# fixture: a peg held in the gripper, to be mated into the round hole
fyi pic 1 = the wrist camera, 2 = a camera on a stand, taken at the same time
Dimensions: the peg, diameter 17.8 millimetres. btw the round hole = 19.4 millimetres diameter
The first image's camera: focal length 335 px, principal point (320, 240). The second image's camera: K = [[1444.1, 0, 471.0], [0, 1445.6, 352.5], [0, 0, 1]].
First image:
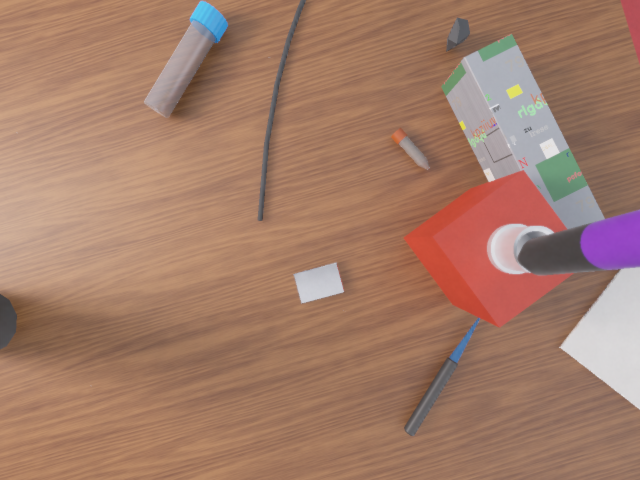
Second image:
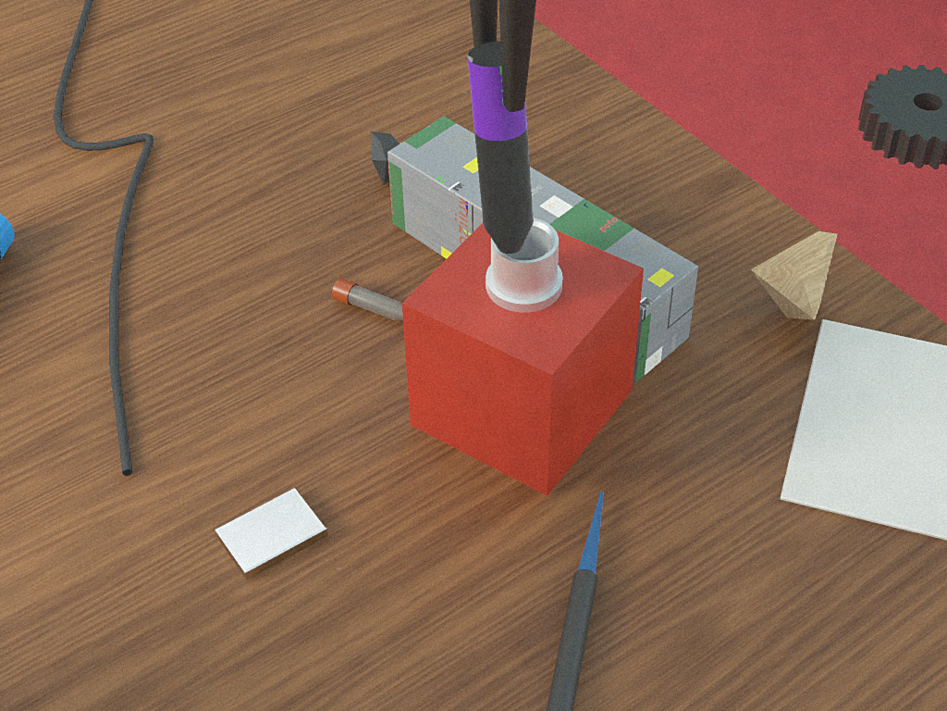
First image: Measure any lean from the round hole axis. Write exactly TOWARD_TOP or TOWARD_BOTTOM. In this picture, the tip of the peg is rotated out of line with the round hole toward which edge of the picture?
TOWARD_BOTTOM

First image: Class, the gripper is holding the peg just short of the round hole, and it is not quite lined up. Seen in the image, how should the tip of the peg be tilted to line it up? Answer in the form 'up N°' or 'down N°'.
up 9°

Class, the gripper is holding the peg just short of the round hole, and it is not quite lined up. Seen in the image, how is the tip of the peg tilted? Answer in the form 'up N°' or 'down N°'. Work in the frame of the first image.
down 9°

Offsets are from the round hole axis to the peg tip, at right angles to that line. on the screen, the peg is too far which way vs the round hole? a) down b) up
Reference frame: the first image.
a

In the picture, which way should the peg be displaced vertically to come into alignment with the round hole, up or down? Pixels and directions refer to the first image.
Up

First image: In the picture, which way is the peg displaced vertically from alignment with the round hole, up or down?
Down

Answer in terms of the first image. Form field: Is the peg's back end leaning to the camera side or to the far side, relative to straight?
The back end leans 2° to the camera side.

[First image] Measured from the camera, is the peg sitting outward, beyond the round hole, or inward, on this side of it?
Inward

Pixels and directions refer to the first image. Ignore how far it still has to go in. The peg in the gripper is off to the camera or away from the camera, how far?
To the camera, 7.0 mm.

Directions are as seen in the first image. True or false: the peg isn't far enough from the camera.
True
